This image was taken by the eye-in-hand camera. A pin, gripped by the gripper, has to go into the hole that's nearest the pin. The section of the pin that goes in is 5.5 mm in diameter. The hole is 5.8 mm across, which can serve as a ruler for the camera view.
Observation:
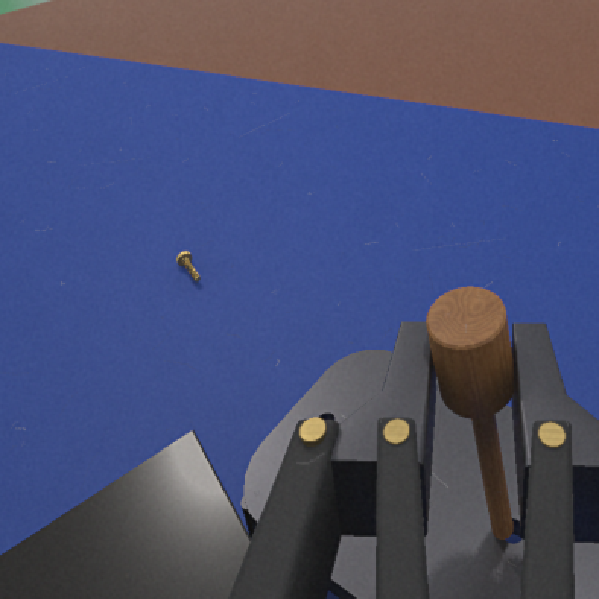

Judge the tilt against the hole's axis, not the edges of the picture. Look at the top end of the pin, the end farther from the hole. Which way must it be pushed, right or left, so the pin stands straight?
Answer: Right
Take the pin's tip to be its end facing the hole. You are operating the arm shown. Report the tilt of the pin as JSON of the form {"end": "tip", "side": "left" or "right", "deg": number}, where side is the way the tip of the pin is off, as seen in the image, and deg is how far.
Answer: {"end": "tip", "side": "right", "deg": 5}
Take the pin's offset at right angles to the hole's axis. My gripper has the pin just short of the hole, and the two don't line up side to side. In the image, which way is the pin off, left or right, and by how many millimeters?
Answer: Left, 2.6 mm
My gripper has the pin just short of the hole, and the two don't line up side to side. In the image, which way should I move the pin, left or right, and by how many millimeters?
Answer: Right, 2.6 mm
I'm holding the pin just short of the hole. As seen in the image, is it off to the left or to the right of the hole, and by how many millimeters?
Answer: To the left, 2.6 mm
